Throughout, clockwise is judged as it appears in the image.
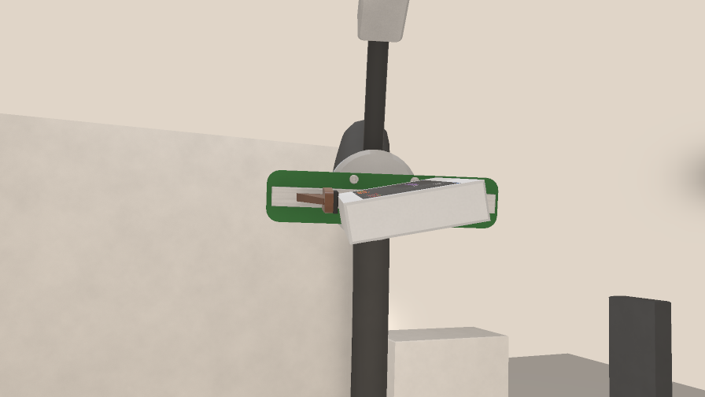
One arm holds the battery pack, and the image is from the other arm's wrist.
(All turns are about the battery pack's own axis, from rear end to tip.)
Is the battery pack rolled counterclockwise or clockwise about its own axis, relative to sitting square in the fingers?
counterclockwise
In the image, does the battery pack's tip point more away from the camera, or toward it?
toward
